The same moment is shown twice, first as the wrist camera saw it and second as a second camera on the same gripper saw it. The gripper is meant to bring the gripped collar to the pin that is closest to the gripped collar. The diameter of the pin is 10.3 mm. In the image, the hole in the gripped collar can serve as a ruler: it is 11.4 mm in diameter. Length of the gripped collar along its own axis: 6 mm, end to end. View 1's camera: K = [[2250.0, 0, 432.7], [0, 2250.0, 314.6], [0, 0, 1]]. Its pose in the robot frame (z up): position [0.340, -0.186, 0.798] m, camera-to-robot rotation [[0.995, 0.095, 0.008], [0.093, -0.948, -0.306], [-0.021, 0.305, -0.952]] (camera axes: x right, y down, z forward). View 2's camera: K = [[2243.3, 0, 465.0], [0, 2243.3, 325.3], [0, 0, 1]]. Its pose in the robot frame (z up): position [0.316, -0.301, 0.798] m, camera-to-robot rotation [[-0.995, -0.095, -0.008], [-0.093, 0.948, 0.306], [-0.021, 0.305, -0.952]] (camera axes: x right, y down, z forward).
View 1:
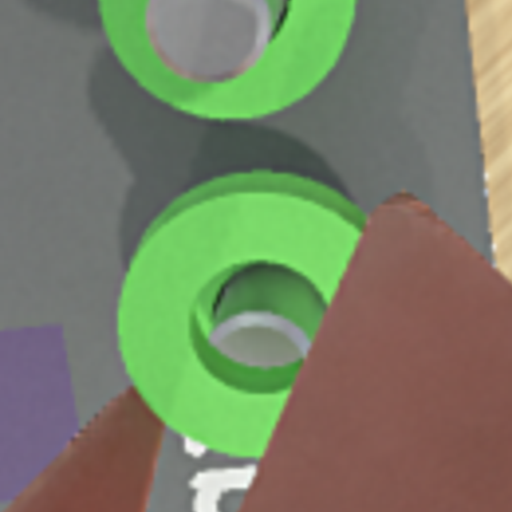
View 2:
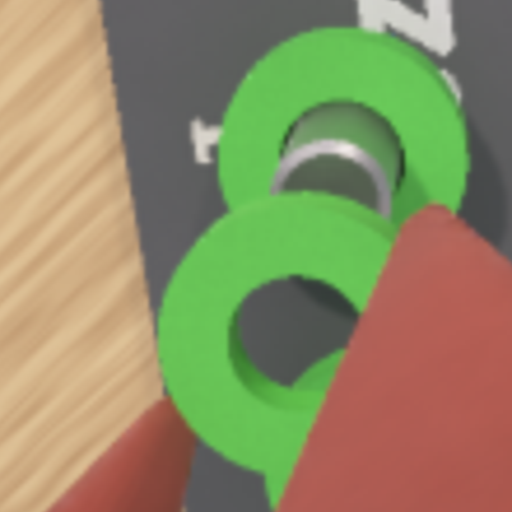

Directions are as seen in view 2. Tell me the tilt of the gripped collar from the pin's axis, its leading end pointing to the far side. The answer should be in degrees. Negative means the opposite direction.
2
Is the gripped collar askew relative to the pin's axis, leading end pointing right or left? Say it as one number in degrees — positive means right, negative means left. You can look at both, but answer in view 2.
3
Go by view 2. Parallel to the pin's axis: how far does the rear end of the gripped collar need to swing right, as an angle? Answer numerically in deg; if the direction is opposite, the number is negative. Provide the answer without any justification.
3
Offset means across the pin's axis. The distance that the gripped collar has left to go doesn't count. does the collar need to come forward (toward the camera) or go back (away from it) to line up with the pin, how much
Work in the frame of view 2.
forward, 8.6 mm
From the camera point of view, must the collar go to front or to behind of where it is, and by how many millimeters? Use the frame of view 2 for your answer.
To front, 8.6 mm
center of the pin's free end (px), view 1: (257, 372)
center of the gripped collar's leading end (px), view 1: (264, 302)
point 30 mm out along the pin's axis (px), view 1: (219, 506)
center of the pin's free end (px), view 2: (329, 202)
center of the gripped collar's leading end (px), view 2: (307, 325)
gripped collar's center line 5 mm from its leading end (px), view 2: (299, 341)
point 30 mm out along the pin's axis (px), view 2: (296, 308)
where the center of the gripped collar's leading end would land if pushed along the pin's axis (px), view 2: (314, 299)
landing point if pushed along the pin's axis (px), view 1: (272, 277)
